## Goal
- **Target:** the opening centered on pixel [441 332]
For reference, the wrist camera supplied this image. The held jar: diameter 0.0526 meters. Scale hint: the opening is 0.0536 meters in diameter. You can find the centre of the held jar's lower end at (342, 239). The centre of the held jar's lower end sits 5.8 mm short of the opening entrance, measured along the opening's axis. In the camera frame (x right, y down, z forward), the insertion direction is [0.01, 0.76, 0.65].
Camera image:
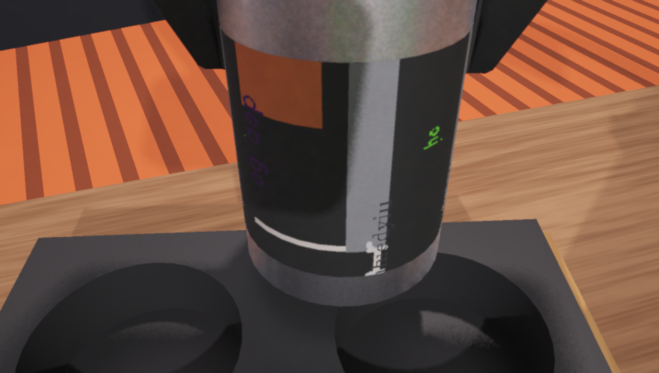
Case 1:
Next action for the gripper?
Tilt the held jar's rear end 5° toward the viewer, pivoting on its leading end. Move the held jar 28 mm to the right and 22 mm toward the viewer. Then push it straight in.
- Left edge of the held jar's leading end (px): (259, 230)
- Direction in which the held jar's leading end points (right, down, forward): [0.00, 0.81, 0.59]
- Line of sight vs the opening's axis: 35°
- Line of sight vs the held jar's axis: 48°
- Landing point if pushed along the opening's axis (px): (342, 252)
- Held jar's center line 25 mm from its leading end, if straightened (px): (343, 169)
